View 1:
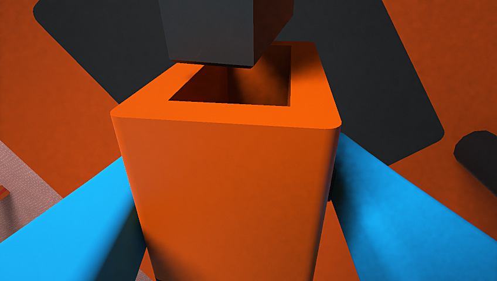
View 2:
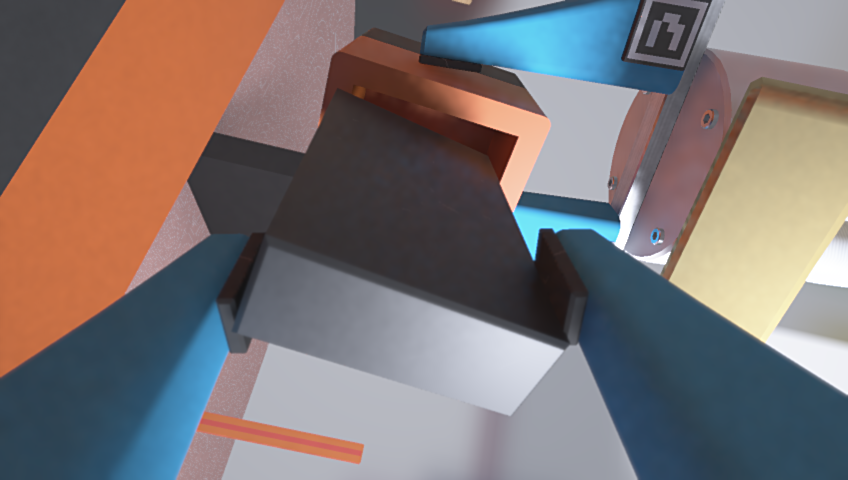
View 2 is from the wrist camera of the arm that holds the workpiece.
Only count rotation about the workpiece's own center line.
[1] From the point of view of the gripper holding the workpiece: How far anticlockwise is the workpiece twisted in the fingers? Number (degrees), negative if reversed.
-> -25
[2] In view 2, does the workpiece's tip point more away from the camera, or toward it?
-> away
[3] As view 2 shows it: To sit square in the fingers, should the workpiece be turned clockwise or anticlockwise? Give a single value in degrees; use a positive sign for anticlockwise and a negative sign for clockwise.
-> +25
